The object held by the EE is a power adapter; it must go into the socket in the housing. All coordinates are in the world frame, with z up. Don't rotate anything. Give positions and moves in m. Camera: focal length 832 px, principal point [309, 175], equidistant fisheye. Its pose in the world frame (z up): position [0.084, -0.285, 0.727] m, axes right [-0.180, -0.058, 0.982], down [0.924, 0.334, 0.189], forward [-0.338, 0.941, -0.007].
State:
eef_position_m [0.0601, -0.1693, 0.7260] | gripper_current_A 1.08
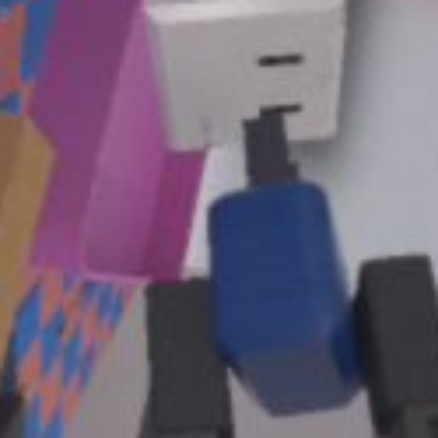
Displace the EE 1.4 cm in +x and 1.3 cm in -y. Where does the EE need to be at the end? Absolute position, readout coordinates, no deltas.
[0.0741, -0.1823, 0.7260]
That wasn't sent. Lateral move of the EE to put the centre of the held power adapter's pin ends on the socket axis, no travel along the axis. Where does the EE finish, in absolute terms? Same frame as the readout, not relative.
[0.0593, -0.1693, 0.7286]
